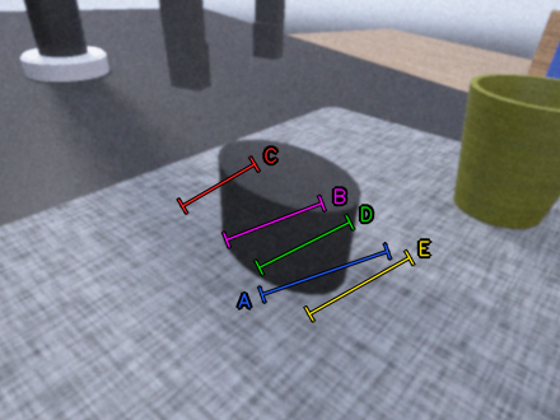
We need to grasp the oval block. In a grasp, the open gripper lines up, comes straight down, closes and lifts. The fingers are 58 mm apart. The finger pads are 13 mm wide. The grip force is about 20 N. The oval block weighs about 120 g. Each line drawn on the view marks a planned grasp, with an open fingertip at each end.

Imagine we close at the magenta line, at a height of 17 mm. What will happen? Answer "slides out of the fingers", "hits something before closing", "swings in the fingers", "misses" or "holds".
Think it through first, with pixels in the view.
Open fingertips: [226, 239] and [321, 203]
Way in: clear.
The fingers overlap it by 27 mm from their tips.
Width at the pads: 48 mm
Once gripped, the pads press on it head-on.
Weight: about 120 g
Center of mass: [282, 211], 1 mm horizontally from the middle of where it's gripped
The pads can hold that.
Answer: holds
